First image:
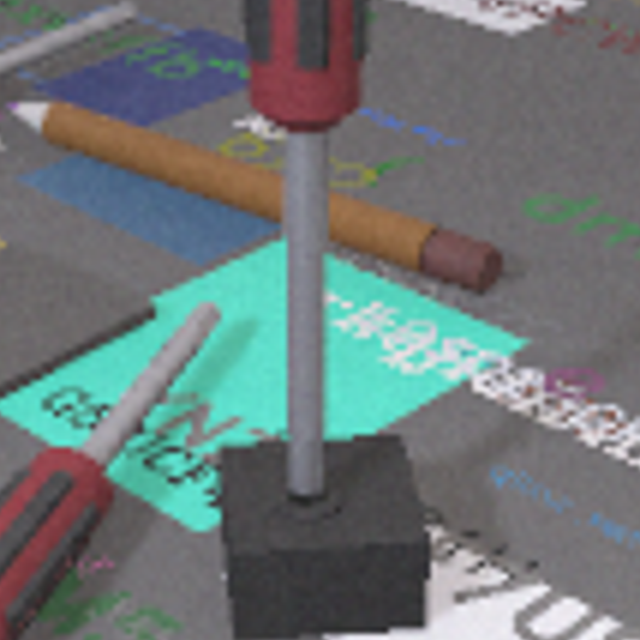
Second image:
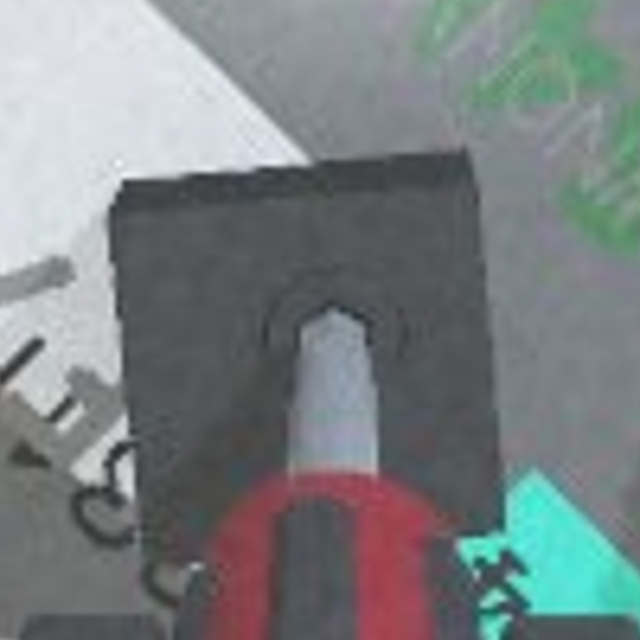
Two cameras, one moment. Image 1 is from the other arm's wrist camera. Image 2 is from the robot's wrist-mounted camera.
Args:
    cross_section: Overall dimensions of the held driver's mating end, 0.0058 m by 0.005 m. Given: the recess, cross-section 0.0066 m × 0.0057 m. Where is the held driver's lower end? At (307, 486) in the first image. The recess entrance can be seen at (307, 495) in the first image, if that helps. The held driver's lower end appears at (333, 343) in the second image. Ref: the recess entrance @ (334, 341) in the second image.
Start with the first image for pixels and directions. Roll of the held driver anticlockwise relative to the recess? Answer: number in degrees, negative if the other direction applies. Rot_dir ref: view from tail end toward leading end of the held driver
-5
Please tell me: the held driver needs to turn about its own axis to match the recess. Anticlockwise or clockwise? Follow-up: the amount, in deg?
Anticlockwise, 5°
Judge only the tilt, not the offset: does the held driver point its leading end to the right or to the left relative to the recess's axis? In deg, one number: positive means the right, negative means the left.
0
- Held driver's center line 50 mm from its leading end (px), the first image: (306, 179)
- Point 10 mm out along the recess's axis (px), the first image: (306, 439)
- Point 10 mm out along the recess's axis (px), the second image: (334, 371)
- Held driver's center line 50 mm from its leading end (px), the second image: (333, 538)
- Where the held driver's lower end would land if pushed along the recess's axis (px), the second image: (333, 339)
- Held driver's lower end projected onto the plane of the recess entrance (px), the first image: (307, 495)
